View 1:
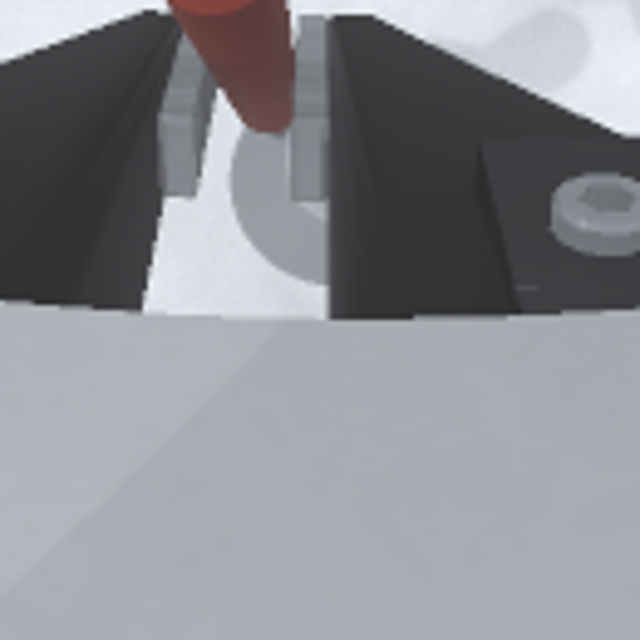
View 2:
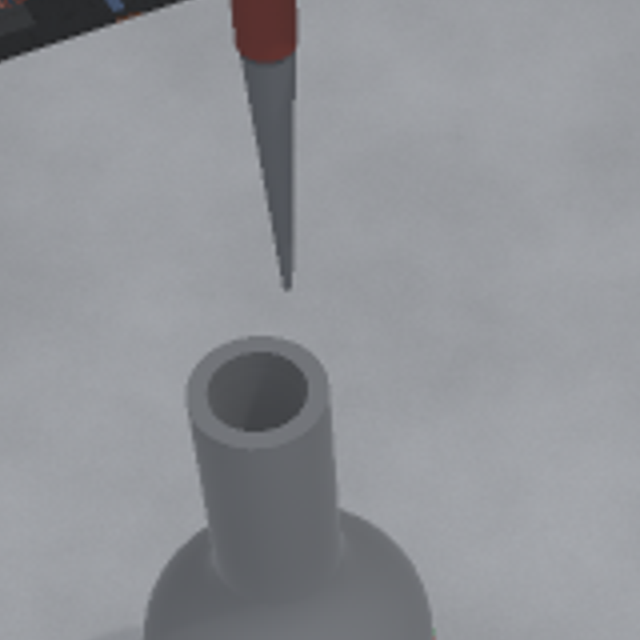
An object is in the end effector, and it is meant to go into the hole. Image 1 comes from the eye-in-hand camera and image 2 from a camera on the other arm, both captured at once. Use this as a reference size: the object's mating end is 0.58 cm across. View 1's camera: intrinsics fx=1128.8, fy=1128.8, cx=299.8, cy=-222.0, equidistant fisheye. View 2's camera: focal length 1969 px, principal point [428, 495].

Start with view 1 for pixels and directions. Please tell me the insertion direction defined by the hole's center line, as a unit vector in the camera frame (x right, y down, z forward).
[0.01, 0.41, 0.91]
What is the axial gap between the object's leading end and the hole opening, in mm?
29
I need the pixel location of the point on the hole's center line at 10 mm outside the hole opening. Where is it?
[347, 151]
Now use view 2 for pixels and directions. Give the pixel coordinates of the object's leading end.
[287, 287]
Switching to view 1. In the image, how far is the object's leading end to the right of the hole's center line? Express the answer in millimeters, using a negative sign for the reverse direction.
-9
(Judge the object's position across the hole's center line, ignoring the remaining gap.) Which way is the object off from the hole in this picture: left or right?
left
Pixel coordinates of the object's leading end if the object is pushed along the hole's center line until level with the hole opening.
[286, 154]
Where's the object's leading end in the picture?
[280, 135]
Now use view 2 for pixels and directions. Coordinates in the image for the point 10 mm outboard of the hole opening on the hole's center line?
[251, 342]
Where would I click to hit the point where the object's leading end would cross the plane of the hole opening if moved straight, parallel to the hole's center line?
[302, 433]
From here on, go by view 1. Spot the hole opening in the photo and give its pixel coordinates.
[346, 156]
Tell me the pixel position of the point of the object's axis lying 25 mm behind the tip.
[273, 115]
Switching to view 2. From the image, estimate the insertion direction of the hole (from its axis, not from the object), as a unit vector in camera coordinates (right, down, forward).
[0.01, 0.58, 0.82]
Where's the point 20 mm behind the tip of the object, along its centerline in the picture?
[277, 165]
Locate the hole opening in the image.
[257, 391]
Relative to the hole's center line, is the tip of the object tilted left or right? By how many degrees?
1 deg left
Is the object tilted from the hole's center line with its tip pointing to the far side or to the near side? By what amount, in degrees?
0 deg
